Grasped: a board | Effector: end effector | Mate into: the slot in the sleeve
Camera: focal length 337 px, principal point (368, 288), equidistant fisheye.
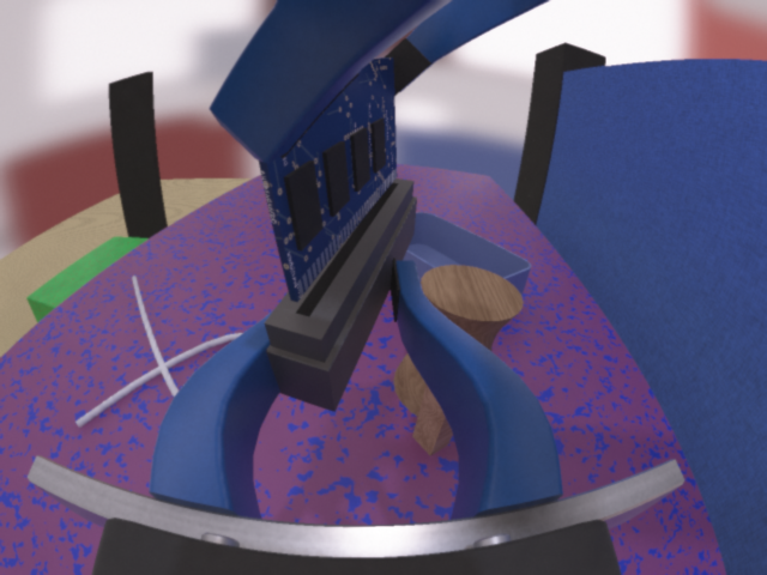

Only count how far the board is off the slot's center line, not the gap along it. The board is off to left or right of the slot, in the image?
Left
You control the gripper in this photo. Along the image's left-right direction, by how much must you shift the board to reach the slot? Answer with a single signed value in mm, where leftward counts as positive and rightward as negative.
-0.8 mm
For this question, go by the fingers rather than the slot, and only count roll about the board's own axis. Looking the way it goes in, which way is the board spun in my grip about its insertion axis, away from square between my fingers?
Clockwise
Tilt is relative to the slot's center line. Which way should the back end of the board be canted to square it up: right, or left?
It should be canted right.
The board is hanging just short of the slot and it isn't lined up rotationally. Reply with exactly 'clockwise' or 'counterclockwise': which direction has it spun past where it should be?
clockwise
